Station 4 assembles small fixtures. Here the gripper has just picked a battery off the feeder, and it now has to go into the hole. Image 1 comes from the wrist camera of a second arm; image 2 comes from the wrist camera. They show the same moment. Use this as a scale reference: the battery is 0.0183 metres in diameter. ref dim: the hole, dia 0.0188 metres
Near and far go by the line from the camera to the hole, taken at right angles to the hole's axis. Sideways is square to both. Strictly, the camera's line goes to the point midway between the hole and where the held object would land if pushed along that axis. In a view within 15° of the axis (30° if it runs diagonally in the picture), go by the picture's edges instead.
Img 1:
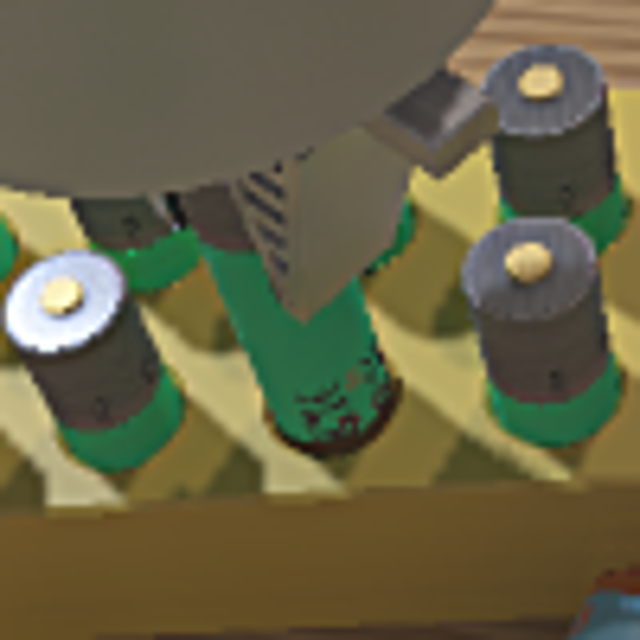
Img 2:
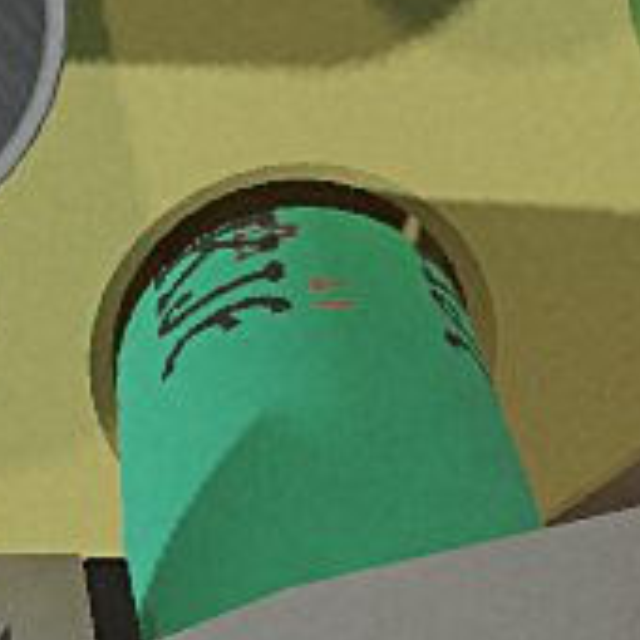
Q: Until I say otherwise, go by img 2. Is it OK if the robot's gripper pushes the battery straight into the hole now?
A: Yes. It's lined up and straight, so push it straight in.

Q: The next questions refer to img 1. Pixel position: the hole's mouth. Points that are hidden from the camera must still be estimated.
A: [332, 399]

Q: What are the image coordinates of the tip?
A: [329, 391]

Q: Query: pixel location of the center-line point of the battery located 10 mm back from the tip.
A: [314, 352]

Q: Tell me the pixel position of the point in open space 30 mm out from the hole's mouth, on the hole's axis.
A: [287, 275]

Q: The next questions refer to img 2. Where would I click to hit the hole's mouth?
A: [291, 361]

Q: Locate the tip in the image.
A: [294, 375]

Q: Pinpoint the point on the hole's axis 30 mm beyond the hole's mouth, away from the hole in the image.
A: [350, 637]

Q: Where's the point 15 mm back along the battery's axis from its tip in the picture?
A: [319, 504]

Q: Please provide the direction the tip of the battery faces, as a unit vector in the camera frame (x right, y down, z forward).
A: [0.06, -0.53, 0.85]

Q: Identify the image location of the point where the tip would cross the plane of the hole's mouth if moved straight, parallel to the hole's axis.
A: [291, 361]

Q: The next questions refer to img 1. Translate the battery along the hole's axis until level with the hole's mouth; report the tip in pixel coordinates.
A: [332, 399]
